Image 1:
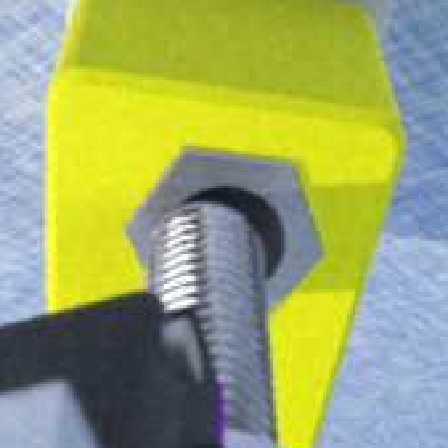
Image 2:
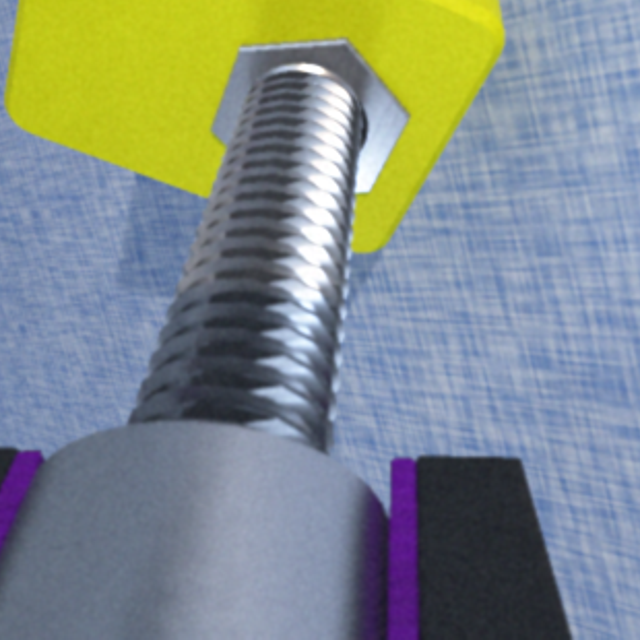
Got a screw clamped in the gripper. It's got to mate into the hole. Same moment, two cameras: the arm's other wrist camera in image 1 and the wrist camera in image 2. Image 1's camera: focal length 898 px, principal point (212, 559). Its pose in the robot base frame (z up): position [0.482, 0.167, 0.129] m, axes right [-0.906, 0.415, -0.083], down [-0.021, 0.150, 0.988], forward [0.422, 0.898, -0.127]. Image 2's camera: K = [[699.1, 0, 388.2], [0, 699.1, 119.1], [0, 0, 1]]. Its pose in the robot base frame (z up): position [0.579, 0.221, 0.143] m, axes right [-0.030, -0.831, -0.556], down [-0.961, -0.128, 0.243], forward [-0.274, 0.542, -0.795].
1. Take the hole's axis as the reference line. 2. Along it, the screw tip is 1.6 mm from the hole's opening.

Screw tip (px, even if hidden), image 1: (205, 255)
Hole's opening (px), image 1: (224, 244)
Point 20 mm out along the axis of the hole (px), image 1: (224, 312)
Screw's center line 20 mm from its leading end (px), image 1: (204, 320)
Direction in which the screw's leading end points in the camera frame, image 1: [0.00, -0.73, 0.69]
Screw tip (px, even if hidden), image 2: (303, 112)
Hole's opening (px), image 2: (308, 125)
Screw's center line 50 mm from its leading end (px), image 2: (246, 370)
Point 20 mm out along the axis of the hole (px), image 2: (286, 199)
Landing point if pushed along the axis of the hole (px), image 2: (305, 107)
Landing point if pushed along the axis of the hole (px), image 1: (205, 250)
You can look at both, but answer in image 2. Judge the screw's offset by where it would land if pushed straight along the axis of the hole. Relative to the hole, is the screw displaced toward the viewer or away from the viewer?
Toward the viewer
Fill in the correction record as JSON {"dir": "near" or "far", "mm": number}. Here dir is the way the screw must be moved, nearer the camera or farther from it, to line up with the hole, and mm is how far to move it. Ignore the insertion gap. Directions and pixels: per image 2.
{"dir": "far", "mm": 3.2}
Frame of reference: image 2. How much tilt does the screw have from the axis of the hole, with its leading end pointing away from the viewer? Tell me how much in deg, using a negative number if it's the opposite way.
-0.4
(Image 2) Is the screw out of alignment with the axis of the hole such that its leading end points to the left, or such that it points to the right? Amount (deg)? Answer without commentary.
Left, 2.8°
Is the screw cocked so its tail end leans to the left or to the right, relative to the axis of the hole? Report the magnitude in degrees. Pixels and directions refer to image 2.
Right, 2.8°
